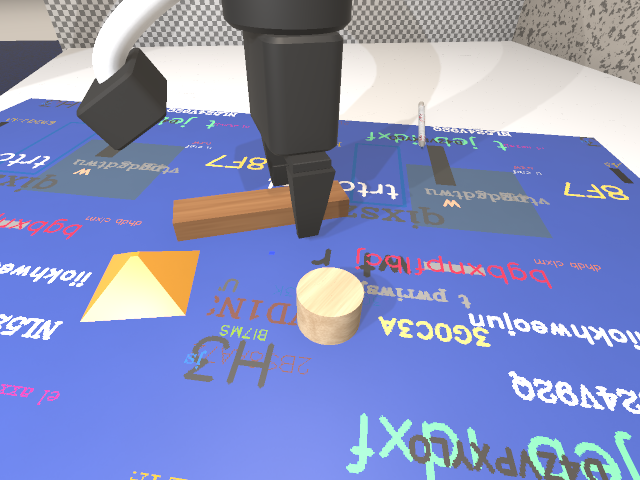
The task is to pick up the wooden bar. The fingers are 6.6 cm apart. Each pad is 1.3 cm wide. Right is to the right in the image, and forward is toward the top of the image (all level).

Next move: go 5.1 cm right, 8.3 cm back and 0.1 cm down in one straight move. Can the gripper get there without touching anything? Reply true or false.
false
